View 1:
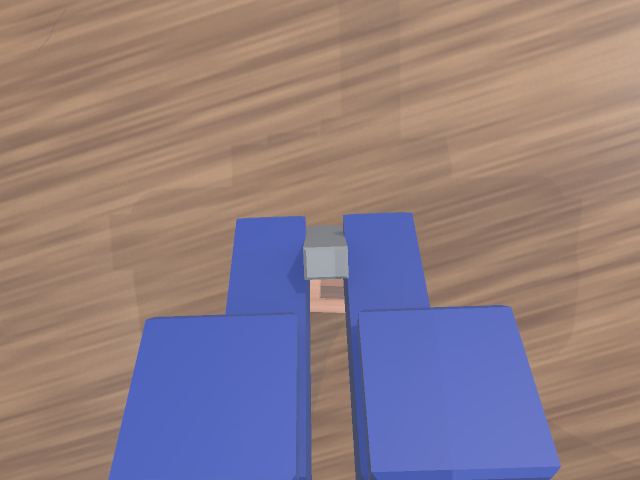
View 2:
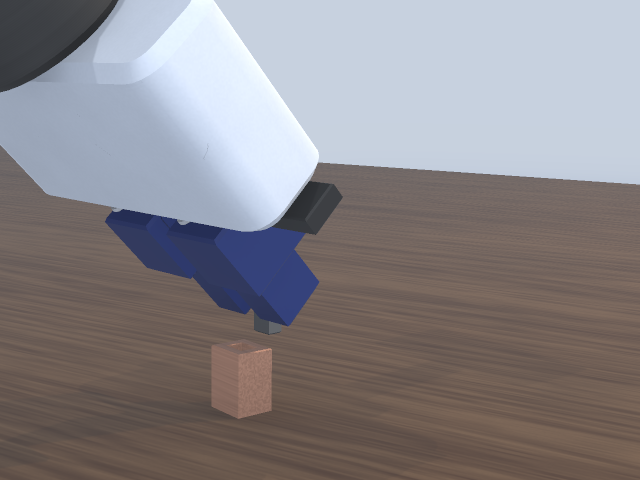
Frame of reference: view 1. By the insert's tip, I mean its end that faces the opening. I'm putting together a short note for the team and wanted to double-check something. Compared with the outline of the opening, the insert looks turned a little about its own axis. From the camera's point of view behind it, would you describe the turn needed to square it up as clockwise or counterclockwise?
Clockwise

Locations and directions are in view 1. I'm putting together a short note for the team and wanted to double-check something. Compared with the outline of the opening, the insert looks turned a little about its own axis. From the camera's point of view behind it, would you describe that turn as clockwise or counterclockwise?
Counterclockwise

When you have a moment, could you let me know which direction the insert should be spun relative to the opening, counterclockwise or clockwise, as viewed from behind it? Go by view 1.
Clockwise

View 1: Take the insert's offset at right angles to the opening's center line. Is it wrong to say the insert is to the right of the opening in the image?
Yes

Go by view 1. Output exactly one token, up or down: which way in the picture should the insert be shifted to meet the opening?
down

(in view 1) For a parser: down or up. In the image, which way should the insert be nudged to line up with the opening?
down
